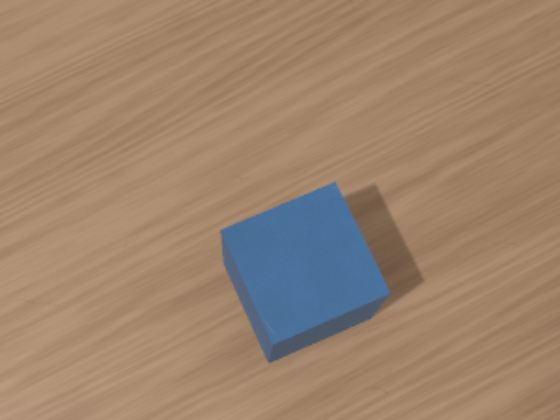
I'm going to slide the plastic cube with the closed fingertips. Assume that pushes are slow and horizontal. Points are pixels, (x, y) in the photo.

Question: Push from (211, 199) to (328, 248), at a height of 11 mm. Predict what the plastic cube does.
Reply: It slides, and turns clockwise by about 30° (seen from above).

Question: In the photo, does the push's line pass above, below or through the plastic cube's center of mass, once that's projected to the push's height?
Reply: Above it

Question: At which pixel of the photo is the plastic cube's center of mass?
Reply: (300, 277)

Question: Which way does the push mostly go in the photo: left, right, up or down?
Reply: right
